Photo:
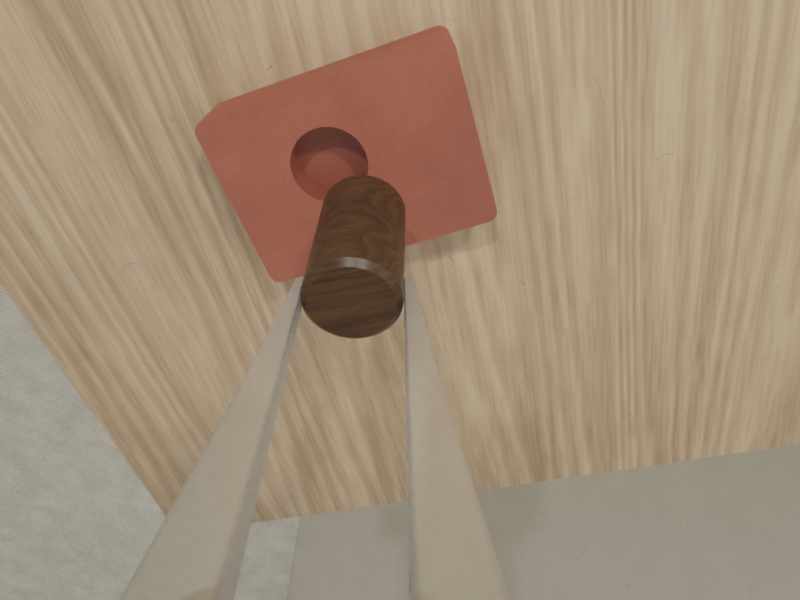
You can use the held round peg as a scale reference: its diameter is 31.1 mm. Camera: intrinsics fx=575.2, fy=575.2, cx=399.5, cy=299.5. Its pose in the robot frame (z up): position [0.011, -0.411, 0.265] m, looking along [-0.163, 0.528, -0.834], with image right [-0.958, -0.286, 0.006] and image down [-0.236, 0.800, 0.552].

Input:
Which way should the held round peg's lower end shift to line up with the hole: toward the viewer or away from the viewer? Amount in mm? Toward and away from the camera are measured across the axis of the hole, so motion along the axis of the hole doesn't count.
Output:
Toward, 0.2 mm

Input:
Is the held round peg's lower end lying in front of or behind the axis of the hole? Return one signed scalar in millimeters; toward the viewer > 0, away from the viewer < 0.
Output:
-0.2

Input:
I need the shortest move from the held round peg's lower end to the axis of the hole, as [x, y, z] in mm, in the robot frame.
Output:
[16.8, 0.9, 0.0]

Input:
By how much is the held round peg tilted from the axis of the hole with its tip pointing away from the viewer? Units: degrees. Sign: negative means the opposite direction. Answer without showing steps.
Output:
-5

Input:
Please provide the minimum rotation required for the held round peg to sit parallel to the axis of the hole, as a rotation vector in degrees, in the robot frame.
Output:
[5, 0, 0]

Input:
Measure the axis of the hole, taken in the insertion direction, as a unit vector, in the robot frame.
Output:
[0.00, 0.00, -1.00]

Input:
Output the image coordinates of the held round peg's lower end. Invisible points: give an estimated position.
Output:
(364, 210)

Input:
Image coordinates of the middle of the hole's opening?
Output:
(329, 165)

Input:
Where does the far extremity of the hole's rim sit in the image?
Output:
(323, 201)

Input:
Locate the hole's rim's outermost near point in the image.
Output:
(335, 127)

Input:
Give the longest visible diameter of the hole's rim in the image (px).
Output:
79 px

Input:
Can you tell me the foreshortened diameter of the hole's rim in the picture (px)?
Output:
73 px

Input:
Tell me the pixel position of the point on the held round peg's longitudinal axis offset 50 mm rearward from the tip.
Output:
(353, 292)

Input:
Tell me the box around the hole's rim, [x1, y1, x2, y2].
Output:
[290, 126, 368, 201]

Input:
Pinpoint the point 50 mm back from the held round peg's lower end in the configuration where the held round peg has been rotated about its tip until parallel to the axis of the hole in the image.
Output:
(356, 280)

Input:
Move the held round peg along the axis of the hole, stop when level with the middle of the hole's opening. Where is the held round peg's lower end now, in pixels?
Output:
(368, 174)

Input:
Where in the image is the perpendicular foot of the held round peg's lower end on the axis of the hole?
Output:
(319, 201)
